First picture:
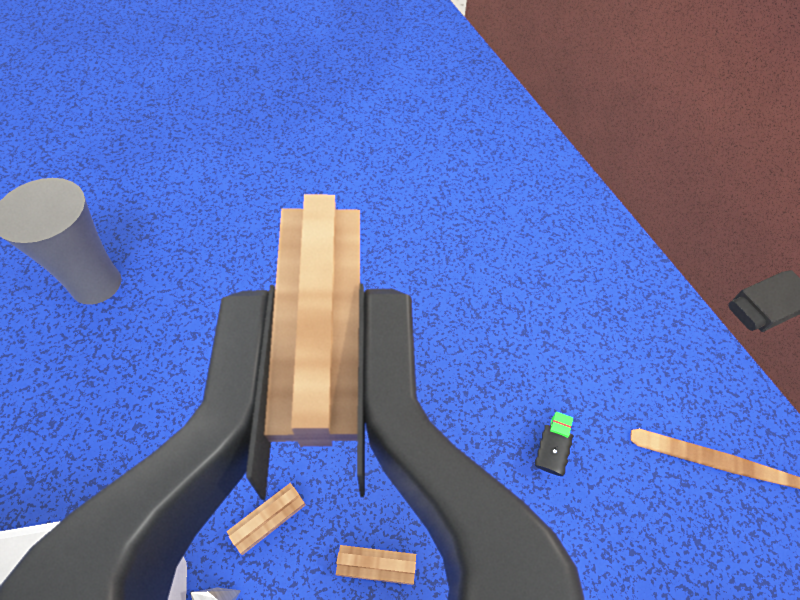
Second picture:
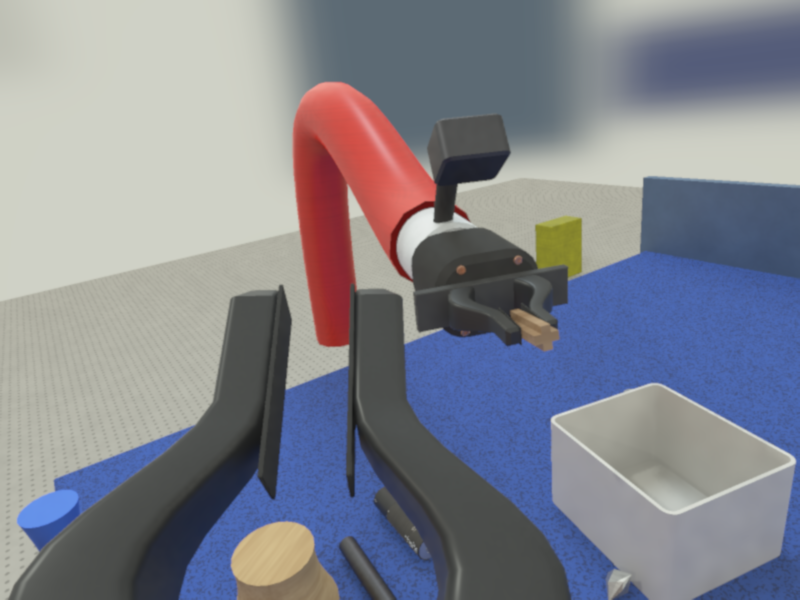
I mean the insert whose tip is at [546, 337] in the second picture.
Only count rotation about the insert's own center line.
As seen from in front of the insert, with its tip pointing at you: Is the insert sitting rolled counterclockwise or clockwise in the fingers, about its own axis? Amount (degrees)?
Counterclockwise, 3 degrees
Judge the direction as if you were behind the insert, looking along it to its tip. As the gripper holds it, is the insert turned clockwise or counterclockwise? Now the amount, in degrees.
Clockwise, 3 degrees
